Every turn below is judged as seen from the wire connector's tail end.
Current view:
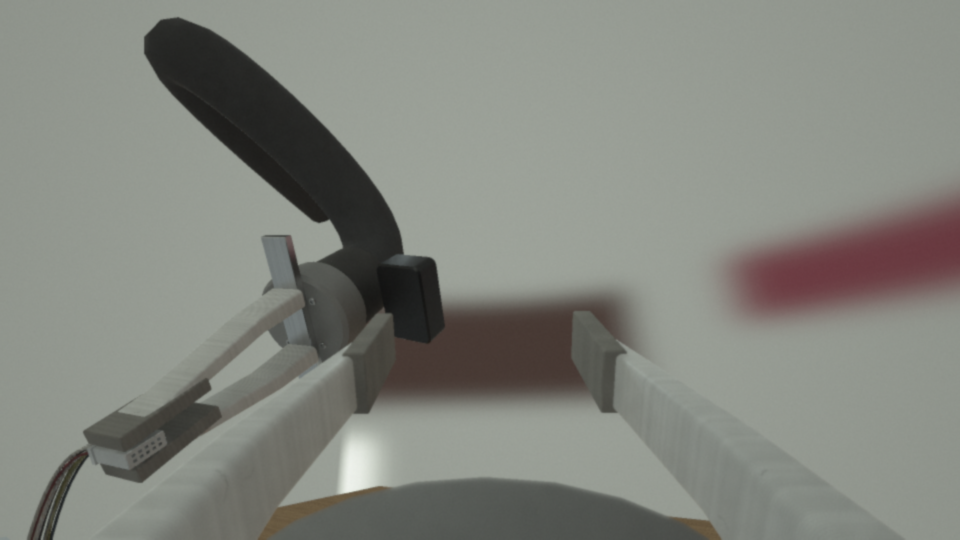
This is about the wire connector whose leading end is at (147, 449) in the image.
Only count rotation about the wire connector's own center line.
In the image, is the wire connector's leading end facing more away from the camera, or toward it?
Toward
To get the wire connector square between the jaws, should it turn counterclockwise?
No
